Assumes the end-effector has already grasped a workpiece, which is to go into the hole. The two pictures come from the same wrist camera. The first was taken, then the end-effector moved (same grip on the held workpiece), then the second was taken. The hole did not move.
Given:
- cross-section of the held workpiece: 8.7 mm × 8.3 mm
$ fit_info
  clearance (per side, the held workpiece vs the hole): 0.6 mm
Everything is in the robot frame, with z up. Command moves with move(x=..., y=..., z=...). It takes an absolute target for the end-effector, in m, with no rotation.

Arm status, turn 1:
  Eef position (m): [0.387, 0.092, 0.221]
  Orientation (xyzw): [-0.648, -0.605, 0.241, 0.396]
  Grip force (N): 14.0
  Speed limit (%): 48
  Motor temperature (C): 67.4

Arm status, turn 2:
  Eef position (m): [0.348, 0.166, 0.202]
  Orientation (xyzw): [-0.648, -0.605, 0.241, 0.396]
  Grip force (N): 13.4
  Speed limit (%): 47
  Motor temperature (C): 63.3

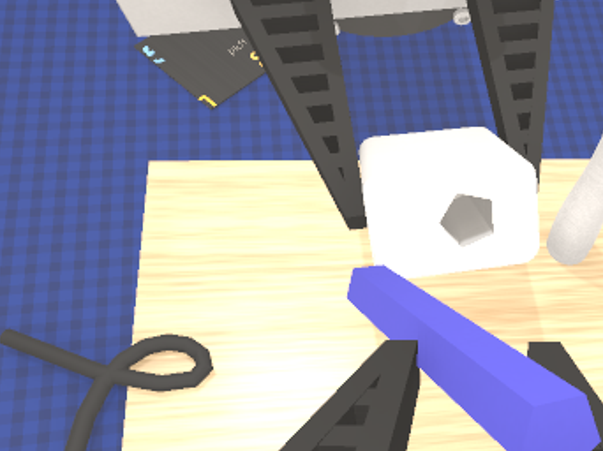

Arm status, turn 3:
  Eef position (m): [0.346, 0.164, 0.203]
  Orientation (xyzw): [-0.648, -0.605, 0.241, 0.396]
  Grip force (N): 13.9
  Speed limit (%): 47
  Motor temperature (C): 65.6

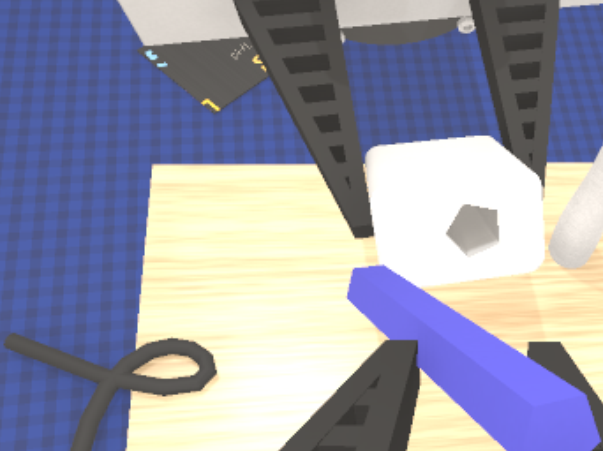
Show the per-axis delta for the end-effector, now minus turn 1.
[-0.041, 0.072, -0.018]
